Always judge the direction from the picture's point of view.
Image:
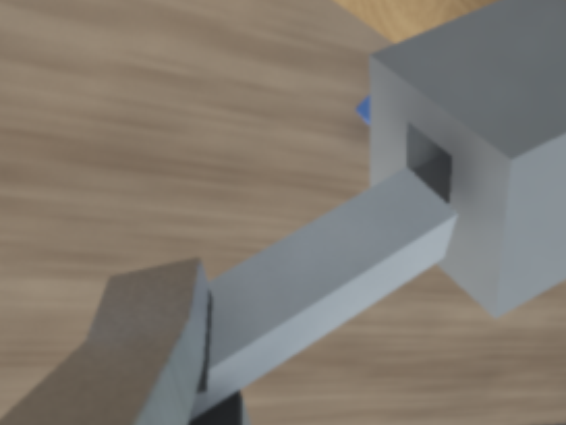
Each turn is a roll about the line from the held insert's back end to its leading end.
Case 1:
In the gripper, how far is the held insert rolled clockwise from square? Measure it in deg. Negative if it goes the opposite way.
+30
